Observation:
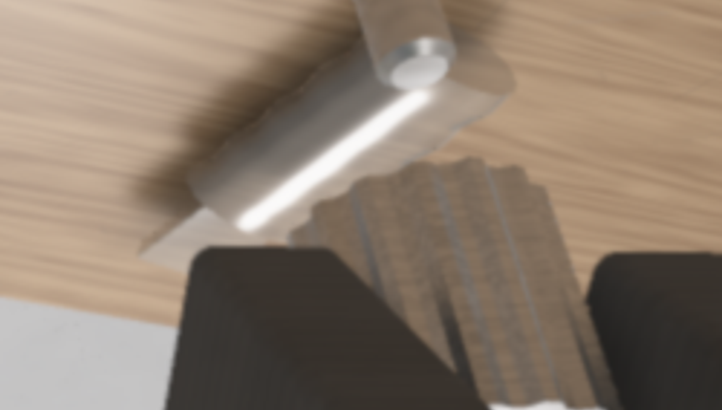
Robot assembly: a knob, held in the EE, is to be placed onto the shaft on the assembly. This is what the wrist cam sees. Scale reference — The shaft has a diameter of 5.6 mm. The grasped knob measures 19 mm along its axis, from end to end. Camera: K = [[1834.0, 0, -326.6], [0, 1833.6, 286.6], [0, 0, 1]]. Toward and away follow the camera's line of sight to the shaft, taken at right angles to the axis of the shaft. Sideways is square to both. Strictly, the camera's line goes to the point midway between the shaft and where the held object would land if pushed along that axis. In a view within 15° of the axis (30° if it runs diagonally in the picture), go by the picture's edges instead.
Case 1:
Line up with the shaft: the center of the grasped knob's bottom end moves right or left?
right
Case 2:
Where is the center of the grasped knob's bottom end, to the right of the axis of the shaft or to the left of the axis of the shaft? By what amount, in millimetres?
left, 3.7 mm
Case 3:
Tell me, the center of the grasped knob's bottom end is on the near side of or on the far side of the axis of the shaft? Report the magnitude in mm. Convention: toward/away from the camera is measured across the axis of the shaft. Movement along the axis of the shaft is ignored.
far side, 3.4 mm
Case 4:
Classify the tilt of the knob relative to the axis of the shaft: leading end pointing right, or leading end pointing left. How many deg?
right, 1°
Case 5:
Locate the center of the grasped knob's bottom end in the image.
[413, 232]
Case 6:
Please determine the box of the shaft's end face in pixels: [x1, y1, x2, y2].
[391, 54, 447, 89]
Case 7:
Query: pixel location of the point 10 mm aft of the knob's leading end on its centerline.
[448, 351]
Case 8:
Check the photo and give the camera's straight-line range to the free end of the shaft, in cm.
14.6 cm
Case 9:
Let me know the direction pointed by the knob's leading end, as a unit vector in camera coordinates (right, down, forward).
[-0.02, -0.84, 0.54]
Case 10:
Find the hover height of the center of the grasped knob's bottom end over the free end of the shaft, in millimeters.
10.9 mm
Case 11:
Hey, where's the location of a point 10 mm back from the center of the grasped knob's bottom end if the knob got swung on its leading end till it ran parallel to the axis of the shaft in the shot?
[450, 351]
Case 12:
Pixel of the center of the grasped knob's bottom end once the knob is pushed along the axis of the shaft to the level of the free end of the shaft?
[376, 112]
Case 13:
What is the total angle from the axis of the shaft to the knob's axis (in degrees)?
1°
